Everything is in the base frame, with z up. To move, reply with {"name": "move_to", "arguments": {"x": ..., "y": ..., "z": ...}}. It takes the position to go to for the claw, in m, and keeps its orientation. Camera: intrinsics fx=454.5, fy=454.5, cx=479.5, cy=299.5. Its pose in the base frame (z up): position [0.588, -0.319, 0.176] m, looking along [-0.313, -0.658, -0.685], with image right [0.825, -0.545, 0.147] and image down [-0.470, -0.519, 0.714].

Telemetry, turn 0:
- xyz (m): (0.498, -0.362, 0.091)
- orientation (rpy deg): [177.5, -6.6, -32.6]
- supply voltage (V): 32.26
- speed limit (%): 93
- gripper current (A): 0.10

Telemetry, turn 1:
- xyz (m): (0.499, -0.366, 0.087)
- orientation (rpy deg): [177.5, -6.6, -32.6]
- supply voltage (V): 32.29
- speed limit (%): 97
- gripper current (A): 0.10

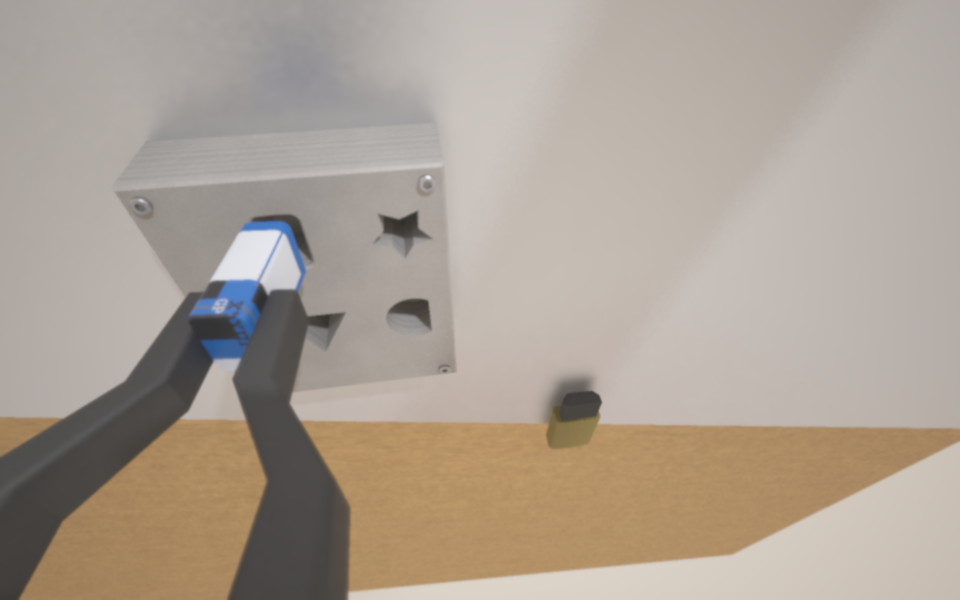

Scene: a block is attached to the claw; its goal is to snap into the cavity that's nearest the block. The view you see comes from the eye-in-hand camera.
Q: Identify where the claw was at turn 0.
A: (0.498, -0.362, 0.091)
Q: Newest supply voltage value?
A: 32.29 V
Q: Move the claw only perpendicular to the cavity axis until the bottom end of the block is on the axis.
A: {"name": "move_to", "arguments": {"x": 0.496, "y": -0.369, "z": 0.087}}
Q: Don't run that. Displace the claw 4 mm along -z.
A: {"name": "move_to", "arguments": {"x": 0.499, "y": -0.366, "z": 0.083}}
